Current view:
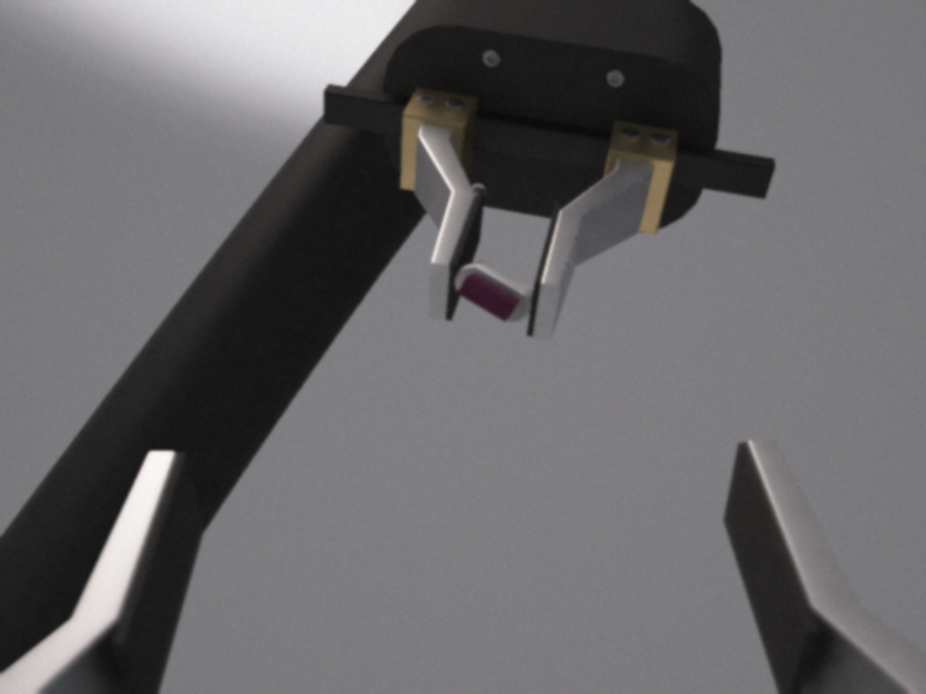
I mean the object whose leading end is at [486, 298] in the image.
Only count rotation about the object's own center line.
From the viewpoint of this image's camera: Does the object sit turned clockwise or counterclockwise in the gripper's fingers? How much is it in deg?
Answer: clockwise, 20°

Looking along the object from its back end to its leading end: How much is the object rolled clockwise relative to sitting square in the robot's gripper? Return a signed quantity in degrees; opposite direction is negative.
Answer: -20

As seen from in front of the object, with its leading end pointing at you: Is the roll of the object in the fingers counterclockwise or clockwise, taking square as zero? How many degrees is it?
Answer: clockwise, 20°

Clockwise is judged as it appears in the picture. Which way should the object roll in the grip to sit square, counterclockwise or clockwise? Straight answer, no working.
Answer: counterclockwise
